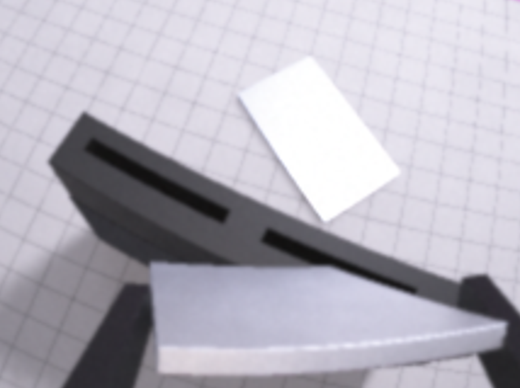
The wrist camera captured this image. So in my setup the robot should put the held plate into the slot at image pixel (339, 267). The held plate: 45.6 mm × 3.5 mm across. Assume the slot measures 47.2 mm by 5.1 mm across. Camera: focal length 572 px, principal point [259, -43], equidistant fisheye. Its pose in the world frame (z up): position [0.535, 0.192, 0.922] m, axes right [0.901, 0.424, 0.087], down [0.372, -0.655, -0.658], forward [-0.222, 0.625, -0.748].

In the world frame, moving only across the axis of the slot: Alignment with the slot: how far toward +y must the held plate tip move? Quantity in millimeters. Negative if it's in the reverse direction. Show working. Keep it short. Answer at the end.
Move to the right ≈ 28.1 mm, along [0.90, 0.43, 0.00]
Move toward the bottom of the picture ≈ -3.9 mm, along [0.43, -0.90, 0.00]
y: 28.1 × 0.43 + -3.9 × -0.9 = 15.6 mm
=> +15.6
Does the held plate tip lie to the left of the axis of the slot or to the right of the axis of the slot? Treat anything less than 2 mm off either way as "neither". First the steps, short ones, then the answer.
Leading end at [241, 273], slot at [339, 267]
Gap along the axis ≈ 13.0 mm
Pushed straight in, it lands at [238, 281]
Its miss has a component of 101.6 px to the left
Scale that way ≈ 3.62 px/mm
Offset = 101.6 / 3.62 = 28.1 mm
=> left
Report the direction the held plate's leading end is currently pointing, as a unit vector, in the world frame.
[-0.23, 0.23, -0.95]
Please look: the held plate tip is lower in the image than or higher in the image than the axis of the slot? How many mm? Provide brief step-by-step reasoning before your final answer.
Leading end at [241, 273], slot at [339, 267]
Gap along the axis ≈ 13.0 mm
Pushed straight in, it lands at [238, 281]
Its miss has a component of 13.3 px toward the bottom of the picture
Scale that way ≈ 3.42 px/mm
Offset = 13.3 / 3.42 = 3.9 mm
=> lower, 3.9 mm
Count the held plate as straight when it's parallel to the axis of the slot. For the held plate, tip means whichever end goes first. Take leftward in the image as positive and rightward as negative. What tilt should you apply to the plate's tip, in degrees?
-6°
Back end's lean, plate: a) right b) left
a
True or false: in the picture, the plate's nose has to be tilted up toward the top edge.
False
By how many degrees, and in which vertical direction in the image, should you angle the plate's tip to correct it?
18° down
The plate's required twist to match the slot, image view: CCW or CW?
CW
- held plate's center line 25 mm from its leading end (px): [261, 289]
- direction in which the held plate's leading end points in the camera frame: [-0.19, 0.39, 0.90]
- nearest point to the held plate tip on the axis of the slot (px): [350, 258]
